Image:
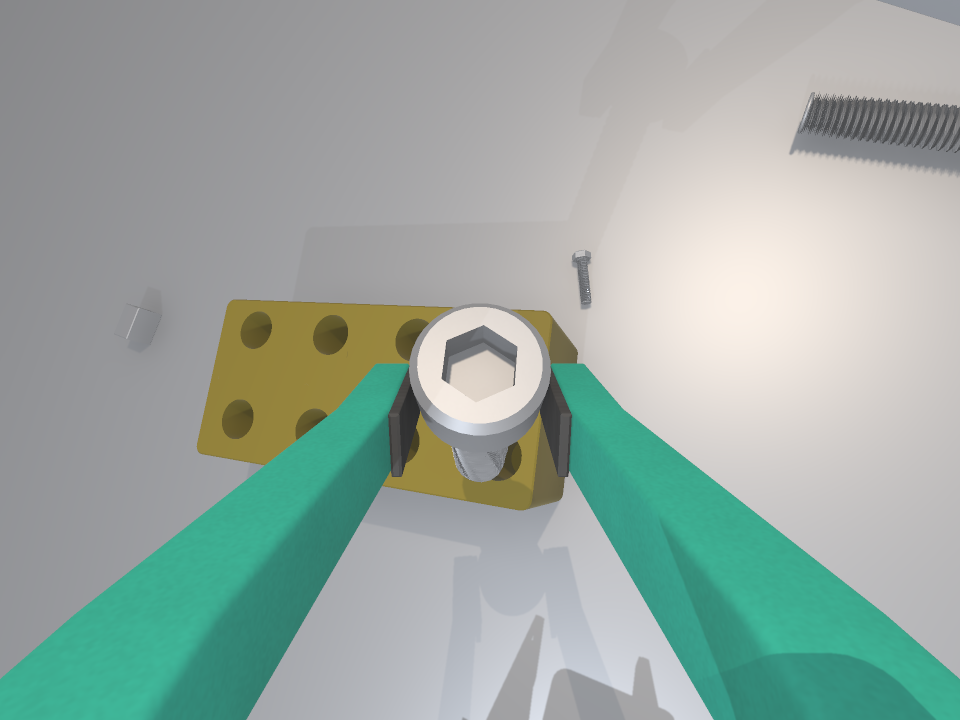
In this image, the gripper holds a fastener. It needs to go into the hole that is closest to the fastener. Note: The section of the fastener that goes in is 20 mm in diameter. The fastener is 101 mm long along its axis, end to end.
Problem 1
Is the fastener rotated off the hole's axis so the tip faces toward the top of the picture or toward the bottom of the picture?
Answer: down
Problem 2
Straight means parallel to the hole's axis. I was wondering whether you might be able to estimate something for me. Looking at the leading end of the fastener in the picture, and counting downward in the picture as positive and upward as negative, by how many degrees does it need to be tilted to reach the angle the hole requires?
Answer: -12°
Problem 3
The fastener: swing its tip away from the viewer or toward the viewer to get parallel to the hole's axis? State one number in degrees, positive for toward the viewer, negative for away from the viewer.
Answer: 19
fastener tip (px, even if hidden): (479, 457)
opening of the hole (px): (498, 455)
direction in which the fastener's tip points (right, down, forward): [0.00, 0.38, 0.93]
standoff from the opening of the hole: 22 mm
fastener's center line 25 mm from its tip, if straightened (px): (456, 455)
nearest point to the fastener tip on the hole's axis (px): (480, 454)
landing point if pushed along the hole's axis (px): (497, 458)
